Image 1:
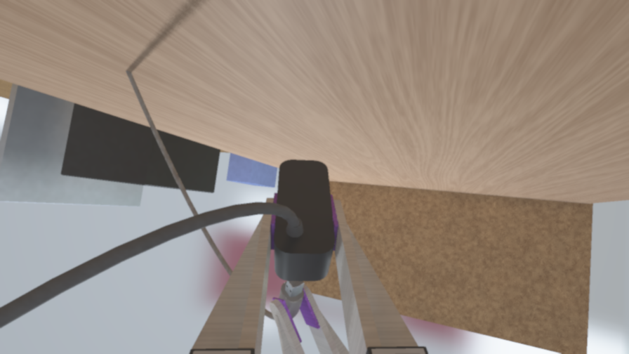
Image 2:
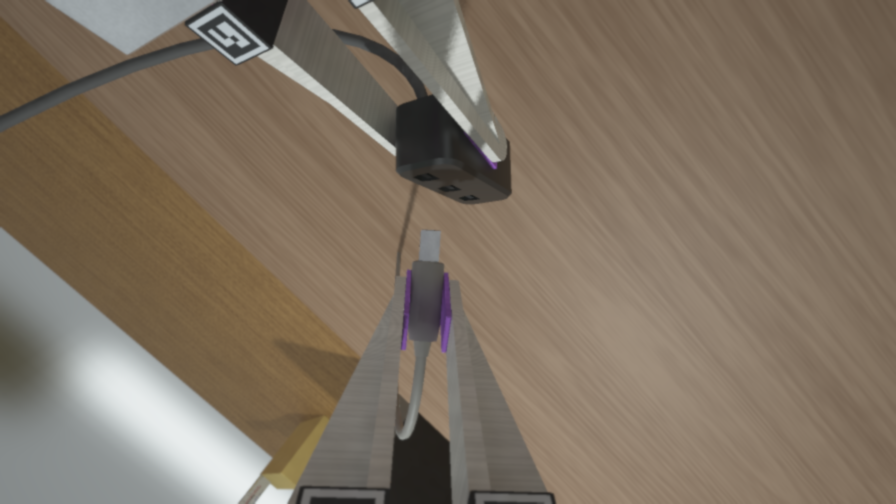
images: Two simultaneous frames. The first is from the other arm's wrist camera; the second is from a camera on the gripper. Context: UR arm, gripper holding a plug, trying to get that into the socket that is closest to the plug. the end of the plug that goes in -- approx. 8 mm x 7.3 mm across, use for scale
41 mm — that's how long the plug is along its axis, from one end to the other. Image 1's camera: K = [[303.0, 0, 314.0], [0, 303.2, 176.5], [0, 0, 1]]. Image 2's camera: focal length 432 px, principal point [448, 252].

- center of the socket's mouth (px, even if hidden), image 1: [292, 260]
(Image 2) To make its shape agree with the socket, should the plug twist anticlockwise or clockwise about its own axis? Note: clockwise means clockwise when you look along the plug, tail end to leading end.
anticlockwise
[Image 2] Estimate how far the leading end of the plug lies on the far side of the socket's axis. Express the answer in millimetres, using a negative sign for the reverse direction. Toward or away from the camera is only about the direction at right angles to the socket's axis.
-1.1
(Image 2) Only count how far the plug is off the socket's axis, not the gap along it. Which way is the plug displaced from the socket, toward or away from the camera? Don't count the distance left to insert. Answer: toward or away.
toward
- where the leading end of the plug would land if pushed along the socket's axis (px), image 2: [430, 176]
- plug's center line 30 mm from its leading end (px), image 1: [289, 303]
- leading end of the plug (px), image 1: [295, 280]
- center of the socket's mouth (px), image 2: [425, 177]
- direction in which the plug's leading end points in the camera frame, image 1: [0.17, -0.72, -0.67]
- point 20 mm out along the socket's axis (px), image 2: [426, 227]
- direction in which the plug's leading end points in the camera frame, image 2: [0.07, -0.99, 0.10]
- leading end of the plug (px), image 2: [430, 231]
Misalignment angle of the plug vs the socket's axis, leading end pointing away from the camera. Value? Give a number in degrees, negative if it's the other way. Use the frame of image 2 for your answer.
-3
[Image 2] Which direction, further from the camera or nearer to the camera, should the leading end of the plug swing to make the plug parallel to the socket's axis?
further
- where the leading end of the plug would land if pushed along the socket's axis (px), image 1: [296, 260]
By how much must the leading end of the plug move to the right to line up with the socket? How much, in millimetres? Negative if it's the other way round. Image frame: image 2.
-1.7
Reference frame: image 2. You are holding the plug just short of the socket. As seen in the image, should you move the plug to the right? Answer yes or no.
No
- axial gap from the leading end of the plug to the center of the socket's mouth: 21.6 mm
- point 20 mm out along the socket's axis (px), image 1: [291, 279]
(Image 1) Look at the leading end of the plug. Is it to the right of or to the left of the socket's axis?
right
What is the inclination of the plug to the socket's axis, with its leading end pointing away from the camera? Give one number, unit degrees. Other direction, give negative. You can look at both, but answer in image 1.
0
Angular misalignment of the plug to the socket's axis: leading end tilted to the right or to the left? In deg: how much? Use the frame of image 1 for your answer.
right, 5°
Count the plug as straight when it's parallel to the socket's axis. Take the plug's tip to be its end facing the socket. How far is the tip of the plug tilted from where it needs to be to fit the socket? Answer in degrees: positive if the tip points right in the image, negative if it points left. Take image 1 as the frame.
+5°
